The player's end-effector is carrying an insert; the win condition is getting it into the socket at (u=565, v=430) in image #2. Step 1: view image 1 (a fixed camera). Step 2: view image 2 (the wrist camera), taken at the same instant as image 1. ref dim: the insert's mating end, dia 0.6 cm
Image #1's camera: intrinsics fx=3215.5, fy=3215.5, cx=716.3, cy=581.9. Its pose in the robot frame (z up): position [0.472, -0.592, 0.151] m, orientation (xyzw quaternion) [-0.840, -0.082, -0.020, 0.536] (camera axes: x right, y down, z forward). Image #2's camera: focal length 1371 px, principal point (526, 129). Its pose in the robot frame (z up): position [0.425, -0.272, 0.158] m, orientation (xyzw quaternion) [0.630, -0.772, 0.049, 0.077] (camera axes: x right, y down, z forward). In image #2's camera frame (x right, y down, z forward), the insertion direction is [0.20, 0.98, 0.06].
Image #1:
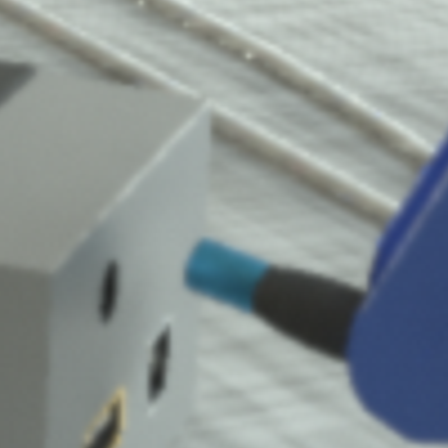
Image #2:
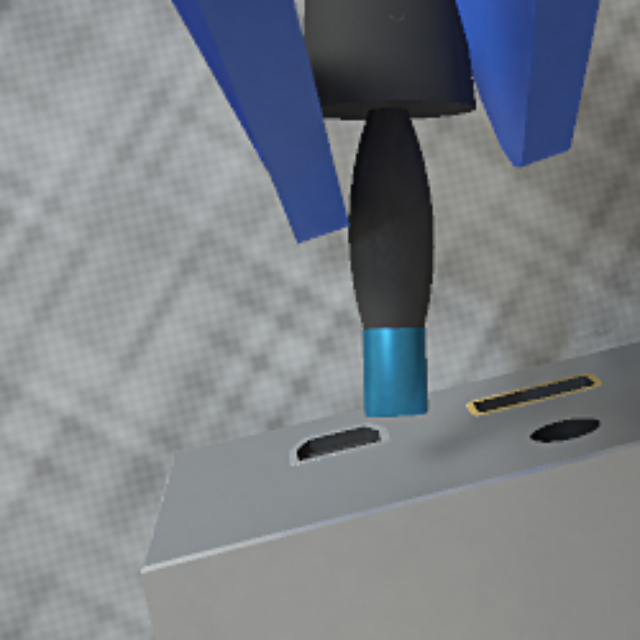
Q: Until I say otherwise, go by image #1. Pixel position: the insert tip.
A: (195, 262)
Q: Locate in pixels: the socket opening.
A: (109, 292)
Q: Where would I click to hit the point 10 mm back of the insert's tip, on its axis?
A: (280, 297)
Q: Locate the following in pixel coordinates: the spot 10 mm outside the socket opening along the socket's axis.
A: (205, 307)
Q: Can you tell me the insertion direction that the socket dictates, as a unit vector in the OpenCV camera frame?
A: [-0.99, -0.16, 0.05]
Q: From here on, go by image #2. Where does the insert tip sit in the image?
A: (396, 414)
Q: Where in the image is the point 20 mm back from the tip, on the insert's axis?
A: (390, 201)
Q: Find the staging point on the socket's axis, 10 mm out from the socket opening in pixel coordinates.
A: (544, 327)
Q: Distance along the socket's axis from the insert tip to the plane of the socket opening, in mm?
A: 5.0 mm
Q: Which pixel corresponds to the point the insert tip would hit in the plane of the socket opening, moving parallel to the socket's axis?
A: (407, 466)
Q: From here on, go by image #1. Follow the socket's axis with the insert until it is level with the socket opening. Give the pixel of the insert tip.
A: (150, 255)
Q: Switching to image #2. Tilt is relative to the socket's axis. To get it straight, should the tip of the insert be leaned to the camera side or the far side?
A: Lean it 11° to the far side.
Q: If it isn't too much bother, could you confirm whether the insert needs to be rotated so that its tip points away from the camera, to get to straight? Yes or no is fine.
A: Yes
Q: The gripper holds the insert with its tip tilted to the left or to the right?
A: The tip is tilted to the left.
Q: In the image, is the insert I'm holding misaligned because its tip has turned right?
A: No
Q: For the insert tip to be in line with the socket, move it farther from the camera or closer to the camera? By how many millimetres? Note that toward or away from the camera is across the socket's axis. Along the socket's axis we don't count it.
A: 0.3 mm farther
